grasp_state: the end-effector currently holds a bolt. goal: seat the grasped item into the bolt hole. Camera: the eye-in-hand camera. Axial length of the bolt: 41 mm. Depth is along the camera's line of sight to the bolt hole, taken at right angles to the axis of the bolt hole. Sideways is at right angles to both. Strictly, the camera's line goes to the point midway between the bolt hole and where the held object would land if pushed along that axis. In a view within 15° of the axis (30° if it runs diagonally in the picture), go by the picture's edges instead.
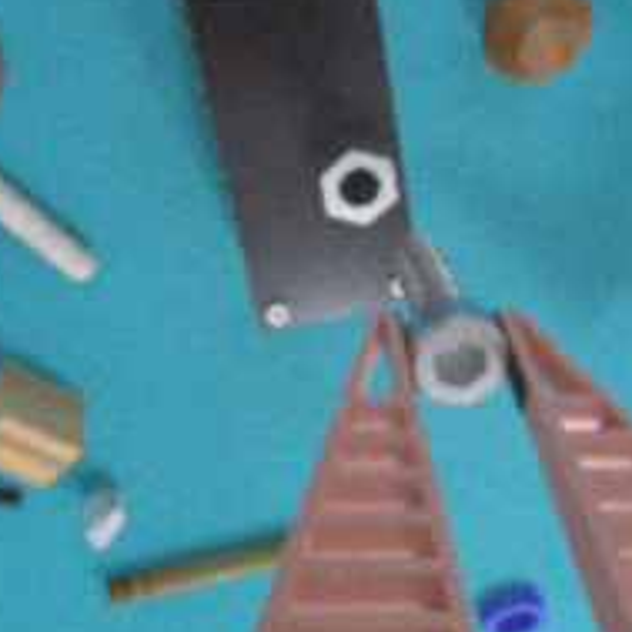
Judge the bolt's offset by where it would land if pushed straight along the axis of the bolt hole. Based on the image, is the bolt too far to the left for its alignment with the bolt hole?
No
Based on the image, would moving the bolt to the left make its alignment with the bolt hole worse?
No
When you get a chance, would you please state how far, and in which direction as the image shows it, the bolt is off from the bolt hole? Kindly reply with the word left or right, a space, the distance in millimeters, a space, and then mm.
right 3 mm
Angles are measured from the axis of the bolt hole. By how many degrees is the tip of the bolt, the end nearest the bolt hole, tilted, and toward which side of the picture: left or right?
3° to the right
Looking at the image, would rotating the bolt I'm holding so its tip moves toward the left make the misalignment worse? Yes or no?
No
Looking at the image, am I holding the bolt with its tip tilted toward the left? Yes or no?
No
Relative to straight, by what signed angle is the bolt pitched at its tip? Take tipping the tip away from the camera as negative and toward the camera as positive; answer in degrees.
-6°
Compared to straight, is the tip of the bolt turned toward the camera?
No
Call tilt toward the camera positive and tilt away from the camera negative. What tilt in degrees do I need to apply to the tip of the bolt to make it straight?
+6°
